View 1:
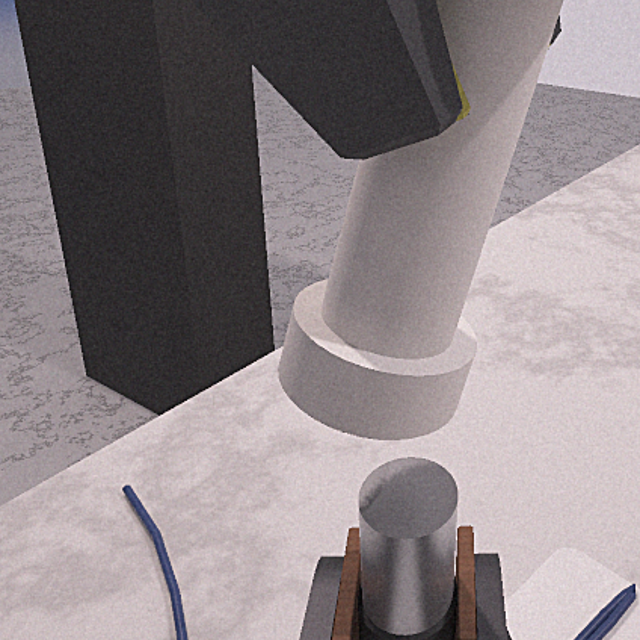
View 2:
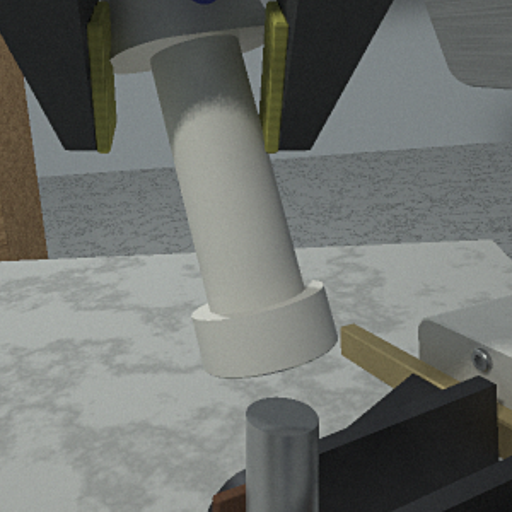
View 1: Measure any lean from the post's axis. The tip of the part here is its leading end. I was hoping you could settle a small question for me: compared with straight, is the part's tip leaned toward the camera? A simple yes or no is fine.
Yes

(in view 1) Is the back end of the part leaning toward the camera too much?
No

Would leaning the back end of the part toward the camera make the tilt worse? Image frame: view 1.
No

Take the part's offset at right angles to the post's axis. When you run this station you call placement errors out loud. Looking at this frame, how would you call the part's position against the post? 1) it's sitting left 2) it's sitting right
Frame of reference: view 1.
1

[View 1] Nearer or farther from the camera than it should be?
farther

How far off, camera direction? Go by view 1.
5 mm too far from the camera.

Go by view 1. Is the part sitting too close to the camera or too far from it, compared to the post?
Too far

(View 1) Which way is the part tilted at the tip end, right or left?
Left
